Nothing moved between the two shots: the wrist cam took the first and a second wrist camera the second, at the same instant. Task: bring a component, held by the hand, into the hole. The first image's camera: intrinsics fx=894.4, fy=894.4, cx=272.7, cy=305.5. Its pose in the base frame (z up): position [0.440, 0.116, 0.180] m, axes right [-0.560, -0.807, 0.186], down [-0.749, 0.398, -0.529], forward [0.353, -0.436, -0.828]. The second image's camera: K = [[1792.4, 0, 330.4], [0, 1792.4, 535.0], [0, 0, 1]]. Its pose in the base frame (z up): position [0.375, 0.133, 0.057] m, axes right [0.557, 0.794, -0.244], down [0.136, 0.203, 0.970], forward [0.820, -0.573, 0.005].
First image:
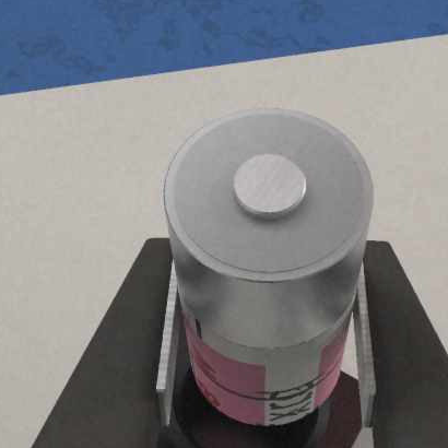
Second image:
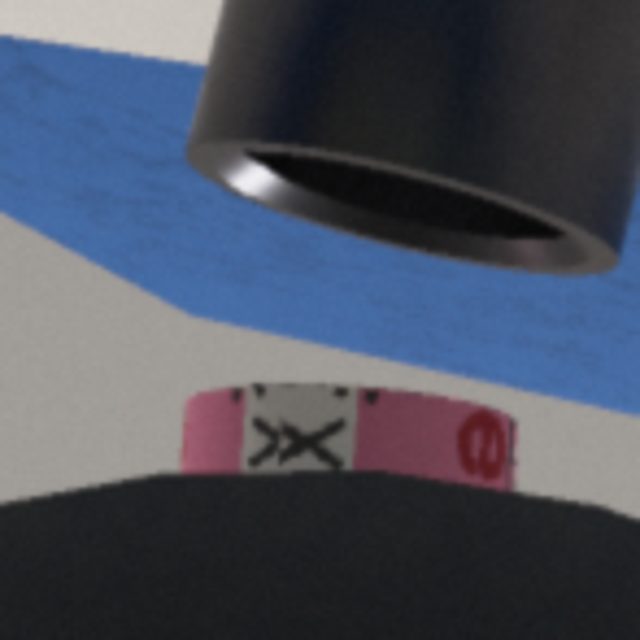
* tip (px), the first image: (266, 355)
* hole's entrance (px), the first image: (252, 396)
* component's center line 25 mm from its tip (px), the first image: (267, 286)
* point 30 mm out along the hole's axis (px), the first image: (283, 312)
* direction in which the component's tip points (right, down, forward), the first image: [-0.01, 0.46, 0.89]
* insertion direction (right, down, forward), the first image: [-0.19, 0.53, 0.83]
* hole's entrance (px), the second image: (400, 213)
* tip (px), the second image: (352, 411)
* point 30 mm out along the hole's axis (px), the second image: (306, 587)
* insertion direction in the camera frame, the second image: [0.24, -0.97, -0.01]
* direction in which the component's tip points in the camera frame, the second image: [0.07, -0.99, 0.09]
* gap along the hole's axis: 16 mm
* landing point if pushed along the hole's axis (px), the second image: (402, 213)
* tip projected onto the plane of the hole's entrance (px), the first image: (251, 396)
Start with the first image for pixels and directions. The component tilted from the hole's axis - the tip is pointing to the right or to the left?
right
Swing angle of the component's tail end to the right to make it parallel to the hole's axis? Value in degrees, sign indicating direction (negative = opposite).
+8
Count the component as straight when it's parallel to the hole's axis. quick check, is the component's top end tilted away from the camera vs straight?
no
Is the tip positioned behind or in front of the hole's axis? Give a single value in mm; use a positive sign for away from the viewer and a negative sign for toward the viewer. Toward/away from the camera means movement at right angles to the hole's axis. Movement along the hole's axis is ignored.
0
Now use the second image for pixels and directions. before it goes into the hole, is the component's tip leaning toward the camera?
no
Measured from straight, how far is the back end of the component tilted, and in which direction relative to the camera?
6°, toward the camera
